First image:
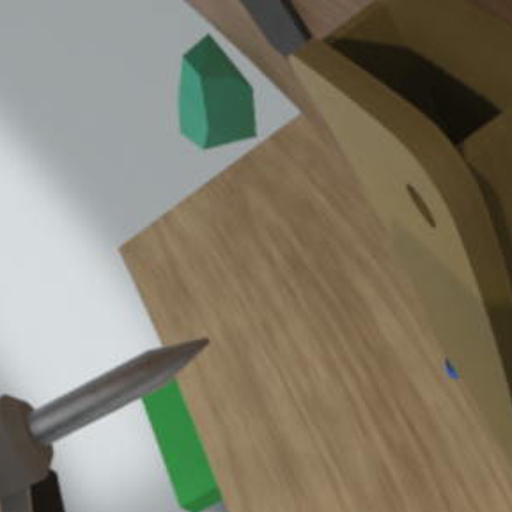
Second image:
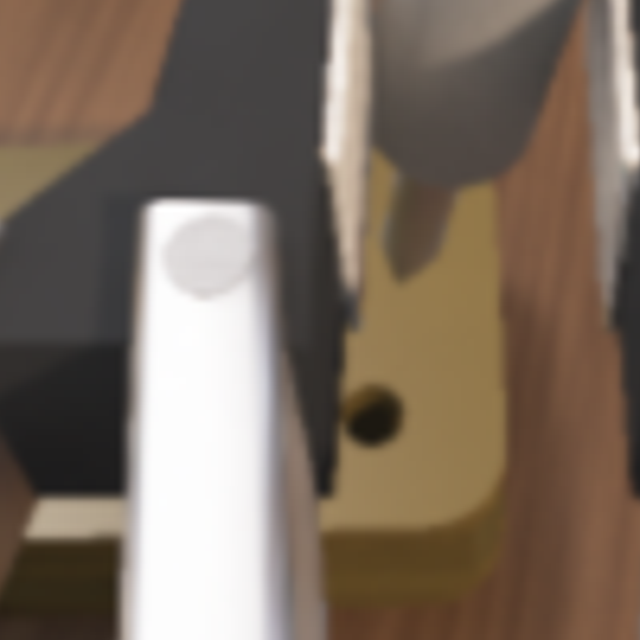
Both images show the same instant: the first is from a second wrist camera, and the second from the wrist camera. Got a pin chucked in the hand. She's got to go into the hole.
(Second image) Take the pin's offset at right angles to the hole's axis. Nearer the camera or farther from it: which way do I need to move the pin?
Farther from it.
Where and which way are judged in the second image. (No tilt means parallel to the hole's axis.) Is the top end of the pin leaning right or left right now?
Right
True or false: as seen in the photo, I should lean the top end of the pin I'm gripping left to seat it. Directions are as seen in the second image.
True
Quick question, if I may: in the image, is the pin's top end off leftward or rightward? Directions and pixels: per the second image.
It is off 9.1° rightward.
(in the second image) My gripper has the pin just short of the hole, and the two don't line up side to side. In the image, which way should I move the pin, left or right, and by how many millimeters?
Left, 4 mm
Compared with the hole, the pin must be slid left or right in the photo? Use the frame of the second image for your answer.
Left
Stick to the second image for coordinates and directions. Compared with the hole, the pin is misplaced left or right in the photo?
Right
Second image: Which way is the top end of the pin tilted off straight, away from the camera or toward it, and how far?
Toward the camera, 3.6 degrees
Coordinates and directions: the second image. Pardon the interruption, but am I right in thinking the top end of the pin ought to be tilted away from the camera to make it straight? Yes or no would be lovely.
Yes
